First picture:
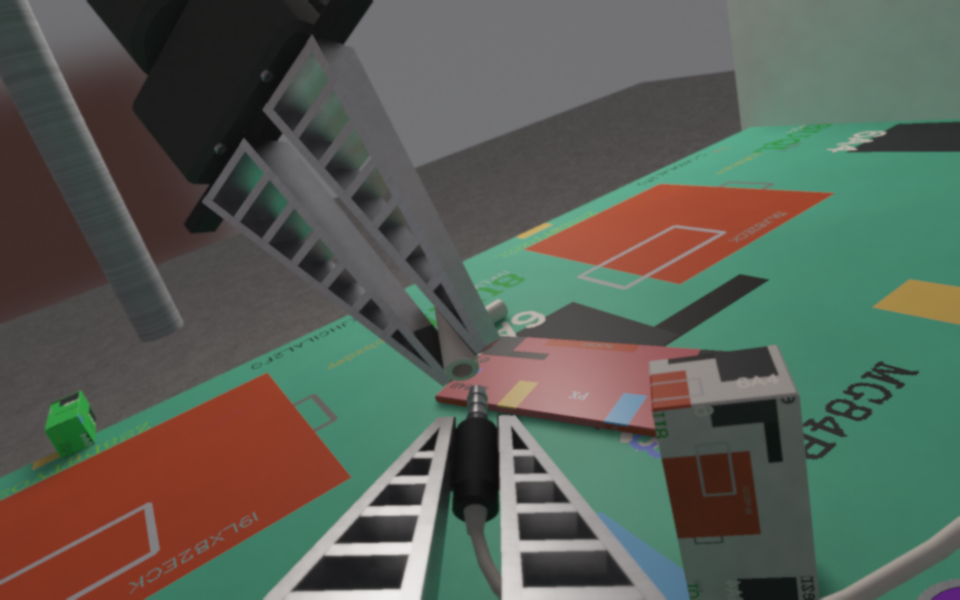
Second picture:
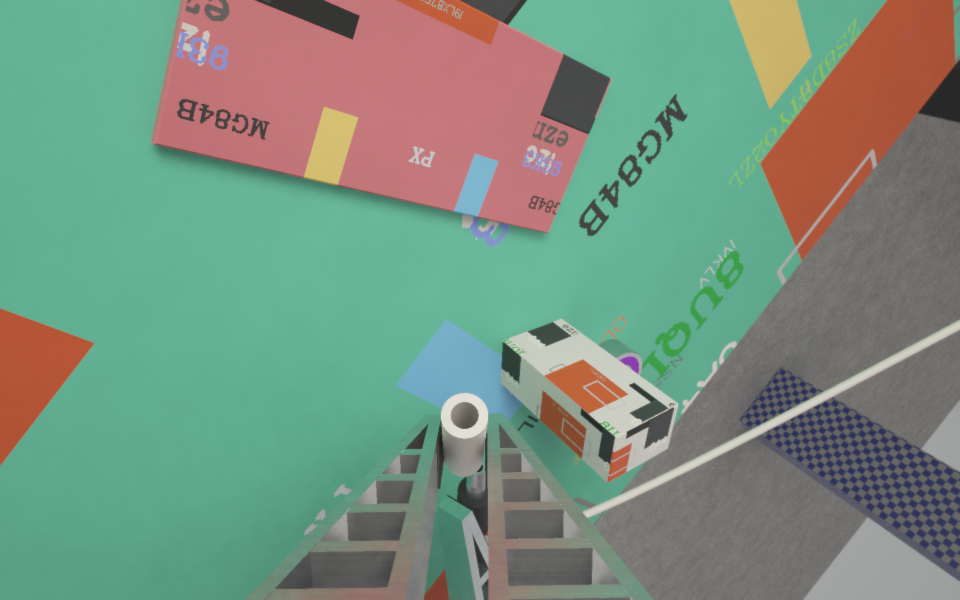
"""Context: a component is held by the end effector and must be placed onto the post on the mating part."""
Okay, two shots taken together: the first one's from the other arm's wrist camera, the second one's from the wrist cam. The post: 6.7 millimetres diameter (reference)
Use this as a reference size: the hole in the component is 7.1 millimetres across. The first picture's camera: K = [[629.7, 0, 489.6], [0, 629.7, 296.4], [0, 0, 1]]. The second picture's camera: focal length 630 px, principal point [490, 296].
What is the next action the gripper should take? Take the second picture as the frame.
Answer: Swing the component's tail end 12° away from the camera, pivoting on its leading end. Shift the component 5 mm right and 3 mm away from the camera. Then push it straight on.
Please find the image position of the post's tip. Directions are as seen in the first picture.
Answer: [477, 390]
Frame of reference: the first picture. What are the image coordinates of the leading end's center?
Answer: [462, 370]
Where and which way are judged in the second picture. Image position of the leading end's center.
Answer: [463, 457]
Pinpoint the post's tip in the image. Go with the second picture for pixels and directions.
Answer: [477, 467]
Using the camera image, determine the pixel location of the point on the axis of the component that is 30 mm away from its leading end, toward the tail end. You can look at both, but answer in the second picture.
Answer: [464, 424]
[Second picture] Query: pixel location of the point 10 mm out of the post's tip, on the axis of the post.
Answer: [479, 451]
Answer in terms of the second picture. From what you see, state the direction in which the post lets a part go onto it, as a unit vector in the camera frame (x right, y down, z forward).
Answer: [-0.06, 0.68, 0.73]
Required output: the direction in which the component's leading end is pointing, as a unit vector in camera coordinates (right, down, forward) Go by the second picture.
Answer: [-0.04, 0.51, 0.86]
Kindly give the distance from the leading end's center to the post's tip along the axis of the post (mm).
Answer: 11 mm
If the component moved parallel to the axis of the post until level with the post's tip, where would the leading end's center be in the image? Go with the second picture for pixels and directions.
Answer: [462, 474]
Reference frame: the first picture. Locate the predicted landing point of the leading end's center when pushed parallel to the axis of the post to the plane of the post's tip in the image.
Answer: [461, 395]
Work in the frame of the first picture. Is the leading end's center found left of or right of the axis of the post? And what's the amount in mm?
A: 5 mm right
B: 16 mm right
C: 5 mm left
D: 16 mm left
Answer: C
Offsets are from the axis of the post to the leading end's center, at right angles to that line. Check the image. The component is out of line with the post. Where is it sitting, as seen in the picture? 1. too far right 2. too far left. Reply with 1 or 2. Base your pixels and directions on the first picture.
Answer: 2
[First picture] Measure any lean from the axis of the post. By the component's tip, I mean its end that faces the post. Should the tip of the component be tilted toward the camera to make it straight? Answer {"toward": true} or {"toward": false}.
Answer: {"toward": true}
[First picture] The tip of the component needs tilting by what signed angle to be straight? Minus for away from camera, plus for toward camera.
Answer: +7°
